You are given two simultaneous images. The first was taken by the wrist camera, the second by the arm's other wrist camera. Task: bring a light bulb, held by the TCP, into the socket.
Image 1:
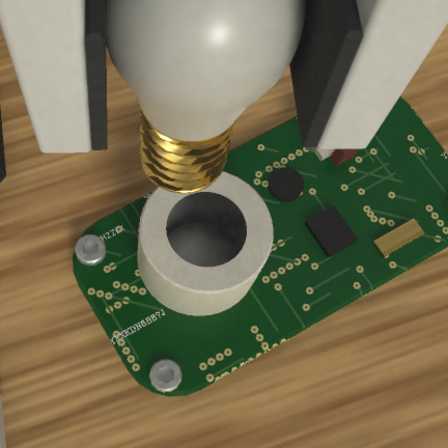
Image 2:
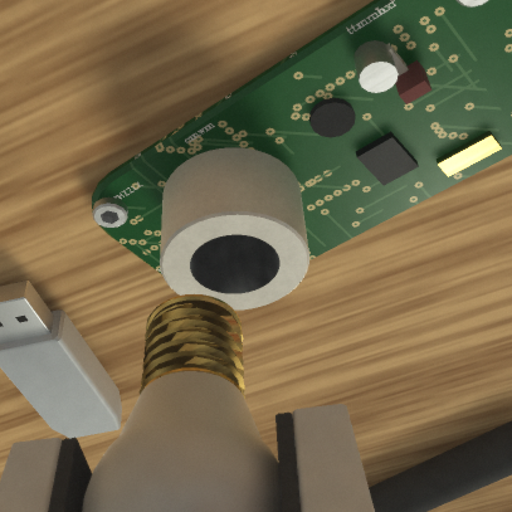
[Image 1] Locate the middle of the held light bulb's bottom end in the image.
(182, 158)
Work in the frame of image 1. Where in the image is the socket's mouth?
(206, 228)
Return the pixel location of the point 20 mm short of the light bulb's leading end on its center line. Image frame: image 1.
(194, 69)
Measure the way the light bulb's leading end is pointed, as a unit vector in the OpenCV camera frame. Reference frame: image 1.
[0.00, 0.37, 0.93]
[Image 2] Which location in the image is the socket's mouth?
(234, 265)
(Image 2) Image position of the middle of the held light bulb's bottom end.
(194, 326)
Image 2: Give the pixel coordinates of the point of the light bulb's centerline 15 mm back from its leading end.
(191, 413)
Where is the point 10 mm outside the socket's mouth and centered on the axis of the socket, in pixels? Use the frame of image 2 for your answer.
(237, 315)
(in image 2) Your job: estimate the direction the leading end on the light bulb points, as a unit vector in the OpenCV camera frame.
[0.00, -0.56, 0.83]
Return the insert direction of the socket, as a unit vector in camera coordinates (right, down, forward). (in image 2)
[-0.02, -0.65, 0.76]
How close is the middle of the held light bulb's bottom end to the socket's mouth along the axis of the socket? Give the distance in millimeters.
15.2 mm
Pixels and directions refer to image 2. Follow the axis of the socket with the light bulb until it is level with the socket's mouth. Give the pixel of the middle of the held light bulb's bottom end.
(194, 246)
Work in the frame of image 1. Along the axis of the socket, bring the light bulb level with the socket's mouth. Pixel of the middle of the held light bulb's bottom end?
(175, 199)
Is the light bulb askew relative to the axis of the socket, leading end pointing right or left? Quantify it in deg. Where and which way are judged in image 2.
1° right
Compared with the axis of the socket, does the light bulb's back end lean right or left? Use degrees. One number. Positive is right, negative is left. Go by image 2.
-1
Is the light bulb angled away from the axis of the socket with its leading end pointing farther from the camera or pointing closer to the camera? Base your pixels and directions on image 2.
Farther
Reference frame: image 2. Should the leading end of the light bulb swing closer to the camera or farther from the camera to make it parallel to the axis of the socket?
Closer
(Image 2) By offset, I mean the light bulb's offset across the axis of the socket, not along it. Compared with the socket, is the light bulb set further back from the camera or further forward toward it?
Further forward
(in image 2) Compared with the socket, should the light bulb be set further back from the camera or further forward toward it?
Further back
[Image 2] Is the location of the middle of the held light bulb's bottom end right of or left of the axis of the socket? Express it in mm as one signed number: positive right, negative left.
-6.3
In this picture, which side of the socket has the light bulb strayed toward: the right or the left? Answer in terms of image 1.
It has strayed toward the left.
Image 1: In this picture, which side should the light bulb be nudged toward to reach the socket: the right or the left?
It should be nudged toward the right.
